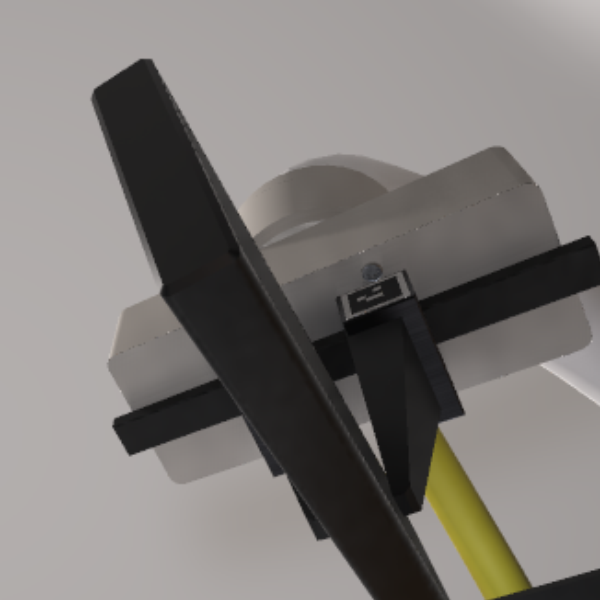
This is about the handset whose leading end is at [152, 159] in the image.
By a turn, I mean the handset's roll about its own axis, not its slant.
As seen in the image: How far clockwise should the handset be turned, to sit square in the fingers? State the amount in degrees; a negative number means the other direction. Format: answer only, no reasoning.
+7

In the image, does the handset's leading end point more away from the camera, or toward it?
Toward

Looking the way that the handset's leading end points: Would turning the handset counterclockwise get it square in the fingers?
Yes
